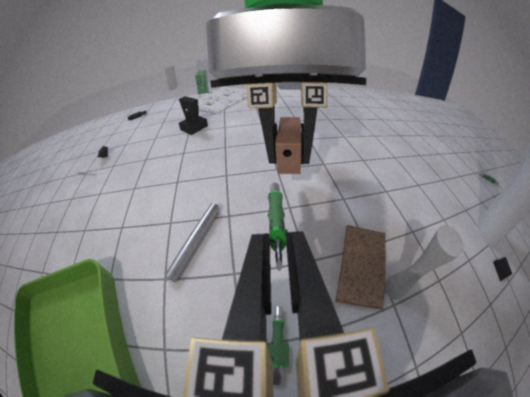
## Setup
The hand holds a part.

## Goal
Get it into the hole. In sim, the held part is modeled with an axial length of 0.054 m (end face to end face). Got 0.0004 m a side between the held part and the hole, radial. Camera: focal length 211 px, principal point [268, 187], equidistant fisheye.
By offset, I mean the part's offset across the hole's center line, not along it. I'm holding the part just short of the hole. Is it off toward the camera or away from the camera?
It's off toward the camera.

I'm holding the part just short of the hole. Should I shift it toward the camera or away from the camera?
I should shift it away from the camera.

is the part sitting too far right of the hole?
no

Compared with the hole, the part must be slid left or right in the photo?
Right

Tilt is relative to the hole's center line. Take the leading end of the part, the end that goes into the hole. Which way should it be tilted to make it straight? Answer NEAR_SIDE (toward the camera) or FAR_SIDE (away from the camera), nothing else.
NEAR_SIDE

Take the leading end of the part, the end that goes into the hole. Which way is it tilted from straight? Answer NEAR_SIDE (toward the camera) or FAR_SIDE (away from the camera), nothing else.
FAR_SIDE

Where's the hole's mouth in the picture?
[287, 153]

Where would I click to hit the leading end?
[274, 186]

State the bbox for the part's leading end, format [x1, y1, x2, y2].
[269, 182, 279, 190]

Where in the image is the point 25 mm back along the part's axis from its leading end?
[276, 215]

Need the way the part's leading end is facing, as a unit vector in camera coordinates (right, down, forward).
[-0.01, -0.54, 0.84]

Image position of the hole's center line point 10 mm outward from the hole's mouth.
[286, 160]

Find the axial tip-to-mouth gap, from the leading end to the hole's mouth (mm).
40.8

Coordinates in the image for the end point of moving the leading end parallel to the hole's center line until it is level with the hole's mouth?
[279, 149]
